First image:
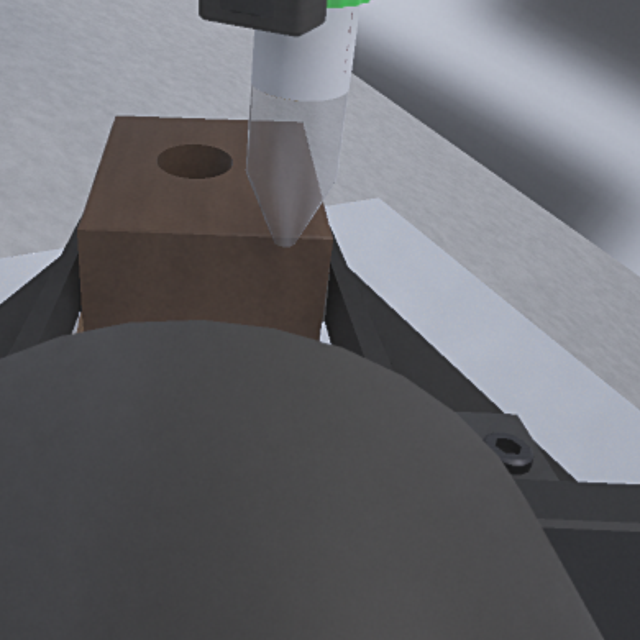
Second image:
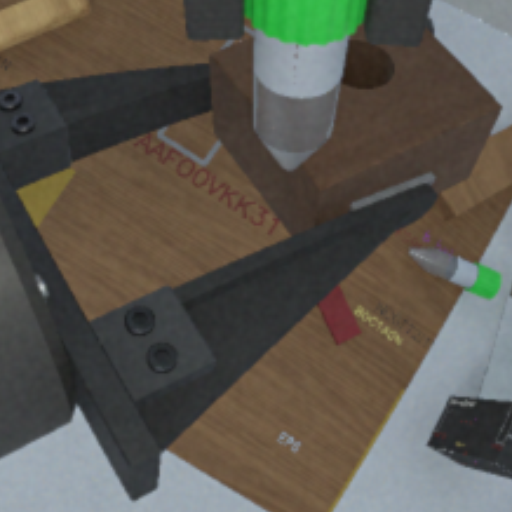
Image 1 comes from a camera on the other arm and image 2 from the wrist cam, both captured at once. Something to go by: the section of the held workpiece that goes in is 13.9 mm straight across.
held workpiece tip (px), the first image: (284, 241)
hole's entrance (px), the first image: (194, 160)
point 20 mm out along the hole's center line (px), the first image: (197, 63)
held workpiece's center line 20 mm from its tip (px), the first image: (295, 127)
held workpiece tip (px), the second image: (289, 162)
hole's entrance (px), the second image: (359, 63)
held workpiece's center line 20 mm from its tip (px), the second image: (295, 94)
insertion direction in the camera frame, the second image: [0.00, 0.26, 0.97]
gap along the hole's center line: 0.1 mm
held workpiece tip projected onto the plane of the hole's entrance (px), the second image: (289, 163)
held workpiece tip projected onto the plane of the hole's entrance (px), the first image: (284, 241)
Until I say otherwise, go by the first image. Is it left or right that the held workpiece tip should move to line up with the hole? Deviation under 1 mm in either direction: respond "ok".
left
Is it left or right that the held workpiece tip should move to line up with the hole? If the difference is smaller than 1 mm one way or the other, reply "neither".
left
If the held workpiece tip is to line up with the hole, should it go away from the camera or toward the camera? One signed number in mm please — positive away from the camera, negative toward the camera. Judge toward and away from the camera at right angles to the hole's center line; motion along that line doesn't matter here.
+27.1
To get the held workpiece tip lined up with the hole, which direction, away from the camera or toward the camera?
away
